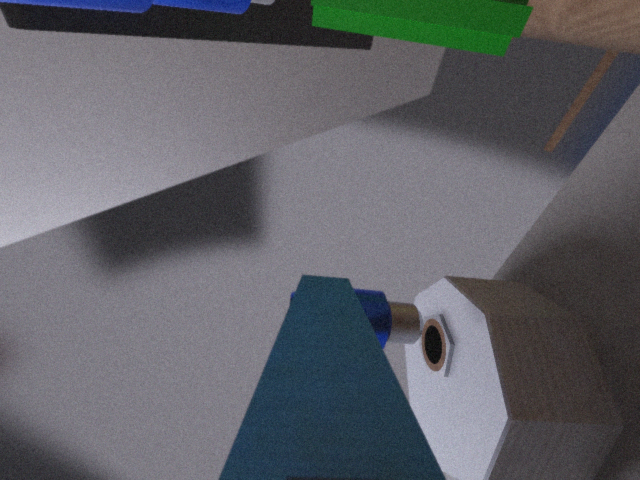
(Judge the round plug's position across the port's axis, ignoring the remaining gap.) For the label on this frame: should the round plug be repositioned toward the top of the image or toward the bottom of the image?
Bottom
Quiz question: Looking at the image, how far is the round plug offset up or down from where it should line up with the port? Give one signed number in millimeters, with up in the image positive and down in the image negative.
+7.0 mm
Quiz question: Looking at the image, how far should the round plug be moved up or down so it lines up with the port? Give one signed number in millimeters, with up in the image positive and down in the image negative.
-7.0 mm
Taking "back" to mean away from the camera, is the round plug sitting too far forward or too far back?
too far forward
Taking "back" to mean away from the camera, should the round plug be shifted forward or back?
back
